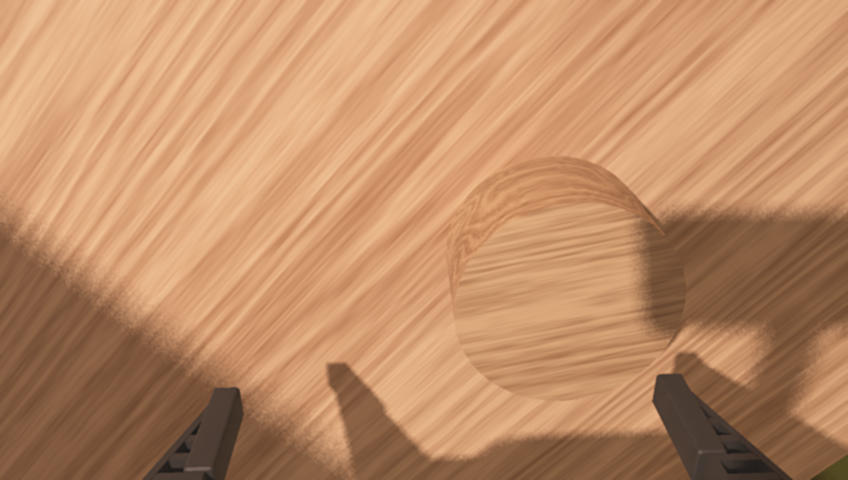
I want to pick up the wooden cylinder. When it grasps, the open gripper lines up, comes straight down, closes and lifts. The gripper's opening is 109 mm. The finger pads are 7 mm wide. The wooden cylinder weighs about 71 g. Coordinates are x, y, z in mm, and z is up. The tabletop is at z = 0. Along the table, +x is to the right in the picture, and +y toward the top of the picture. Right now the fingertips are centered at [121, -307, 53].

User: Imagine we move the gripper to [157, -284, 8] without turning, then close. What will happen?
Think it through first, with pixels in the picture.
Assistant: Open fingertips: [381, 243] and [731, 234]
Their height above the table: 8 mm
Way in: clear.
The fingers overlap it by 28 mm from their tips.
Width at the pads: 63 mm
Once gripped, the pads press on it about 5° from head-on.
Weight: about 71 g
Center of mass: [556, 277], 8 mm horizontally from the middle of where it's gripped
The pads can hold that.
Answer: It's held firmly, and lifts cleanly.

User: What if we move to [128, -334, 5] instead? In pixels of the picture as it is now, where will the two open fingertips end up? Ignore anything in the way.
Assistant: [299, 371] and [614, 361]

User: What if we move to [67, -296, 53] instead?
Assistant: [22, 372] and [451, 358]

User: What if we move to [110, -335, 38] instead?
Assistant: [225, 442] and [585, 430]
